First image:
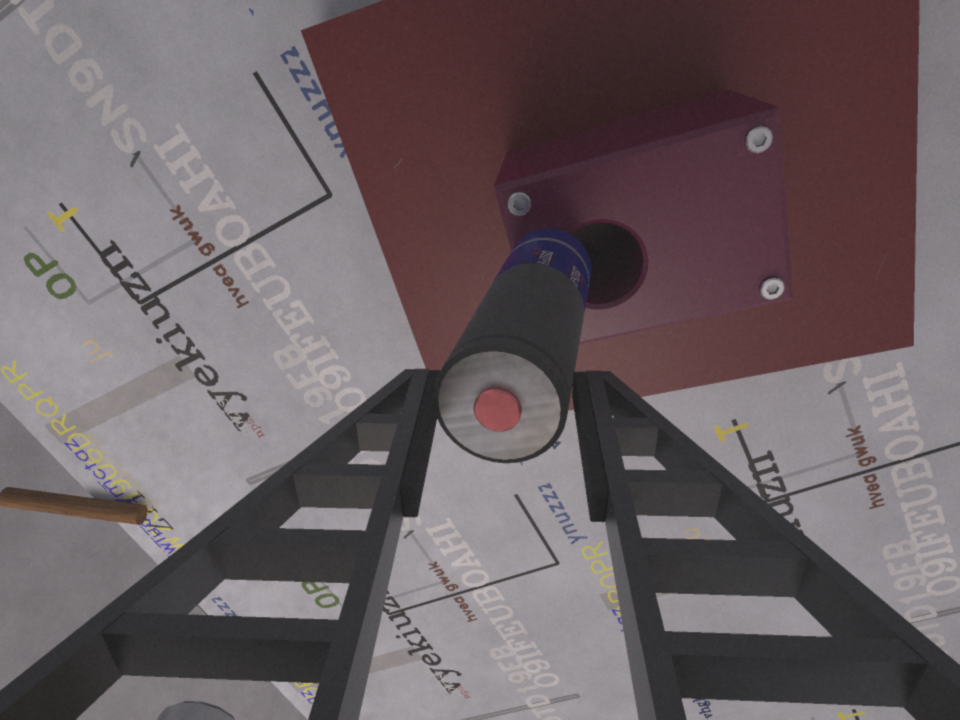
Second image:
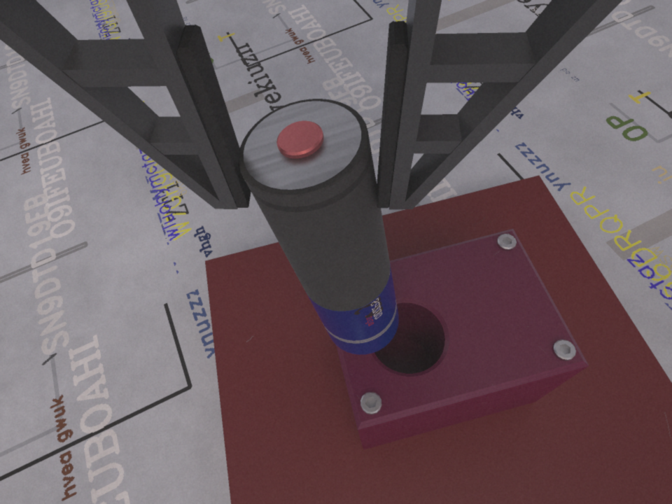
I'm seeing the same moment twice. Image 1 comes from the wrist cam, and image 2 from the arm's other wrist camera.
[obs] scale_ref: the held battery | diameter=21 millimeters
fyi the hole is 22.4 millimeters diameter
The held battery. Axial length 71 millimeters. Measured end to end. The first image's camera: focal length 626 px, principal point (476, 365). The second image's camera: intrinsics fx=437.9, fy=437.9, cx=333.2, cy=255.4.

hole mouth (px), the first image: (599, 265)
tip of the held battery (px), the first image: (548, 269)
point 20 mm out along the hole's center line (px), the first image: (605, 294)
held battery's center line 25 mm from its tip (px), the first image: (536, 304)
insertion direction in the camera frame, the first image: [0.11, -0.47, 0.88]
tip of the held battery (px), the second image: (362, 319)
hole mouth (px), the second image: (407, 335)
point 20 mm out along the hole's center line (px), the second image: (411, 309)
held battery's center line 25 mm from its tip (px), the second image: (348, 279)
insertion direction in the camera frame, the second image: [0.09, 0.49, 0.86]
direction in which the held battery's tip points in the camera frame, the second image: [0.19, 0.52, 0.83]
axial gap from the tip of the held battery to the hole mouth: 8.4 mm
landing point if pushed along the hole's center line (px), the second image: (363, 330)
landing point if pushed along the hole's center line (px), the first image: (549, 258)

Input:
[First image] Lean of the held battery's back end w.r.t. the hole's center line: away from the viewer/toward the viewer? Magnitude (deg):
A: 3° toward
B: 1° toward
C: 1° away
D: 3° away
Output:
A

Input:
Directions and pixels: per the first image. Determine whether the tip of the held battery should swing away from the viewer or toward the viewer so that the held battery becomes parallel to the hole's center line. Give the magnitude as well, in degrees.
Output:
3° toward

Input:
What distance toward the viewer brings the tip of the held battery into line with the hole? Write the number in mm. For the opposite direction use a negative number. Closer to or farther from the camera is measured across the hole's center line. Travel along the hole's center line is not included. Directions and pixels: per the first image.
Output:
-3.5

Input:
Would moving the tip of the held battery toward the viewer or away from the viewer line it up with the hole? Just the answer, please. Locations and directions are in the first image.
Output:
away

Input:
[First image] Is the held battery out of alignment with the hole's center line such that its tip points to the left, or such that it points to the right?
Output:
right

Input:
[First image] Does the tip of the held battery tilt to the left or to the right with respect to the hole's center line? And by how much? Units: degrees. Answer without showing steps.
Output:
6° right

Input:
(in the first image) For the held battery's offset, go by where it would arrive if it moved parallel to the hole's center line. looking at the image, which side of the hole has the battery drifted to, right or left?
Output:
left

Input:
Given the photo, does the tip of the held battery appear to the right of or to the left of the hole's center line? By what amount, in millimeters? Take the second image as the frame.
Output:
13.4 mm left
